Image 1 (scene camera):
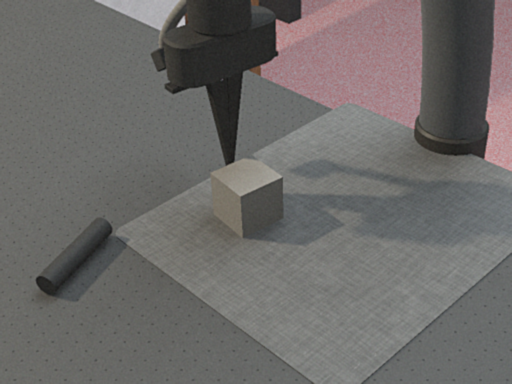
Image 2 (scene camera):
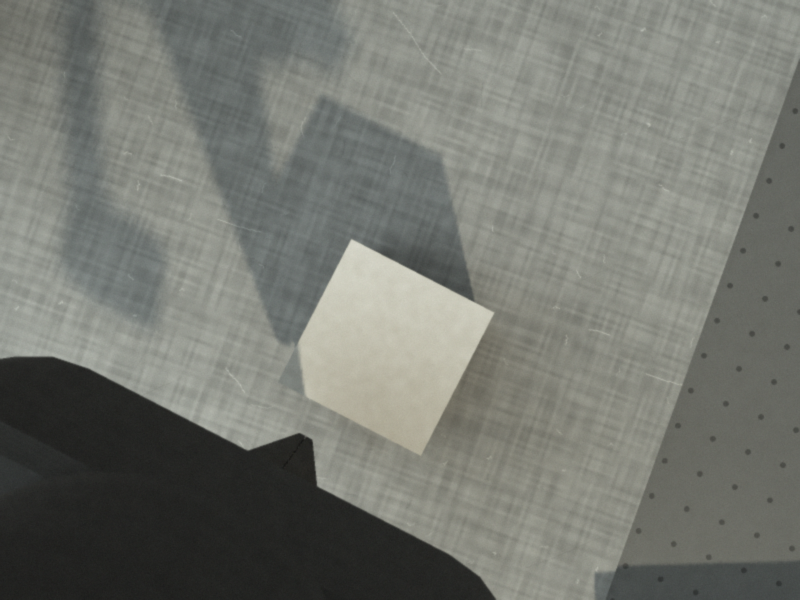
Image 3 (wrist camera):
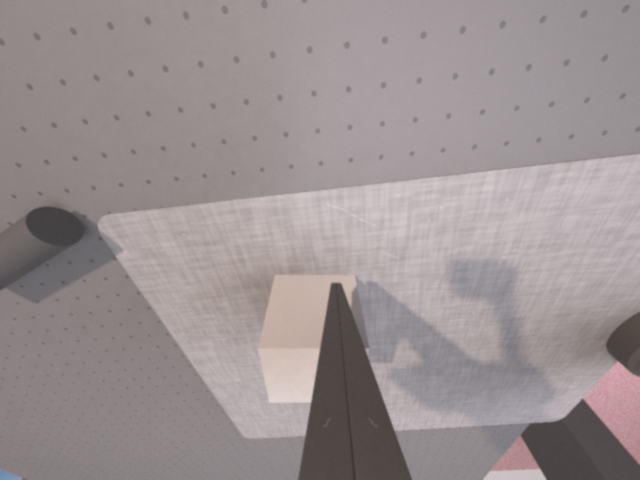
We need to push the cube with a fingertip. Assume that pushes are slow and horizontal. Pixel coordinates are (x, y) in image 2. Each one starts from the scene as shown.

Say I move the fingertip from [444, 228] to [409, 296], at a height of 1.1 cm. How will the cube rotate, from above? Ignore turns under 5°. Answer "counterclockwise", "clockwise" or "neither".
neither

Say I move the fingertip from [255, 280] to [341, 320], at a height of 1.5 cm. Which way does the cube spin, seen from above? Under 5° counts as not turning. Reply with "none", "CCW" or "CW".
none

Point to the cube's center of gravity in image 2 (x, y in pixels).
[387, 342]

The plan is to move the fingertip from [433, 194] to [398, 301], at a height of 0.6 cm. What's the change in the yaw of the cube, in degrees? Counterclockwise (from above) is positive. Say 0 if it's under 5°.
0

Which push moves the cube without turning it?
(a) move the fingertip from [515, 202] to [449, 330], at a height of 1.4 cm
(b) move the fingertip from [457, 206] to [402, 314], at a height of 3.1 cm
(b)

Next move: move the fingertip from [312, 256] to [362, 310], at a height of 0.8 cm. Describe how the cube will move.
It slides along with almost no turn.

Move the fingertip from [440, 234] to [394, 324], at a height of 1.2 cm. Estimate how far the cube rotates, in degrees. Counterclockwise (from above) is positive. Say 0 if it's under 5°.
0

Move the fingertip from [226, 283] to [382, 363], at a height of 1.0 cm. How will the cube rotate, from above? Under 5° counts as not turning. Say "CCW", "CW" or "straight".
CCW

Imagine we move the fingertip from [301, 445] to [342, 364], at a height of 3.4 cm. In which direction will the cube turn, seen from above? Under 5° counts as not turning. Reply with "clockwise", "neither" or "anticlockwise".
clockwise

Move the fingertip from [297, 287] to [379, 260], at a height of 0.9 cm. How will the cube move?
It slides, and turns clockwise by about 30° (seen from above).

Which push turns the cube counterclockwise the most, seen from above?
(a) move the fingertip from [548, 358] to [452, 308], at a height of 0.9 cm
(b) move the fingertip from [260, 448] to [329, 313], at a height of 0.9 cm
(a)

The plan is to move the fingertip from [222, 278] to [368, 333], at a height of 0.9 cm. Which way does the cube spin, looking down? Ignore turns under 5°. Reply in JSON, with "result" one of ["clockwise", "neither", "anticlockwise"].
{"result": "neither"}
